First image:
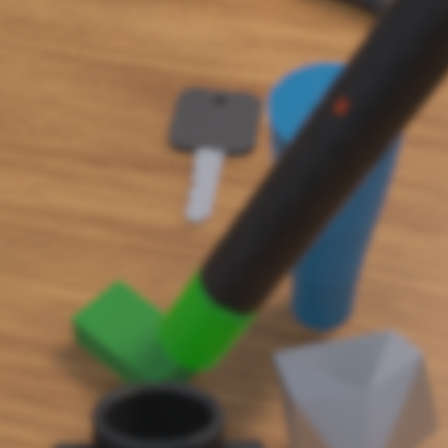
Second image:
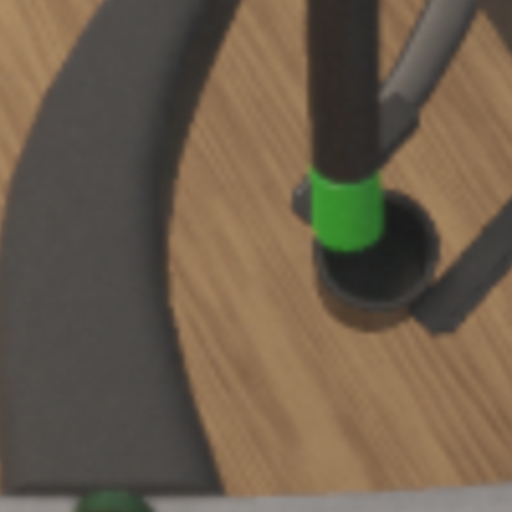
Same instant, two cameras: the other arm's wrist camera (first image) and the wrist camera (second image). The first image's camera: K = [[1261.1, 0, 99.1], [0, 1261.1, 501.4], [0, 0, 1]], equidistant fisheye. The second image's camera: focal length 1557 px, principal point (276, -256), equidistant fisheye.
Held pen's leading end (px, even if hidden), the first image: (187, 344)
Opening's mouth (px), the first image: (158, 411)
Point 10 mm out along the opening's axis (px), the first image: (157, 349)
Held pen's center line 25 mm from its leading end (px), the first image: (271, 233)
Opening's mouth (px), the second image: (376, 248)
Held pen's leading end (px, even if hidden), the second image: (347, 229)
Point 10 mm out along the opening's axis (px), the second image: (378, 238)
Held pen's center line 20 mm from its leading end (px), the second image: (345, 128)
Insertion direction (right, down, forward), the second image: [0.03, 0.46, 0.89]
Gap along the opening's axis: 9.6 mm
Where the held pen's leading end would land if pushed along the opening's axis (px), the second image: (346, 240)
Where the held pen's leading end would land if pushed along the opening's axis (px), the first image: (187, 404)
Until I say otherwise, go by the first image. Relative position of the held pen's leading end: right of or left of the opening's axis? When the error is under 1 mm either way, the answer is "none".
Right
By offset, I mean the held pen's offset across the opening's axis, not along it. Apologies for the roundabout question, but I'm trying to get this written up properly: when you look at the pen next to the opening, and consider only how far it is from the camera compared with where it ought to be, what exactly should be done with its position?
Move it closer to the camera
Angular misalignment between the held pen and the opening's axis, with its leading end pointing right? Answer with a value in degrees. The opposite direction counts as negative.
-25
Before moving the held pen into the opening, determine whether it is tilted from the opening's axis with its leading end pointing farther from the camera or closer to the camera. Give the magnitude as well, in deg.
25 deg farther
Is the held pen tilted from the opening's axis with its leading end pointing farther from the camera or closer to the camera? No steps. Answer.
Farther
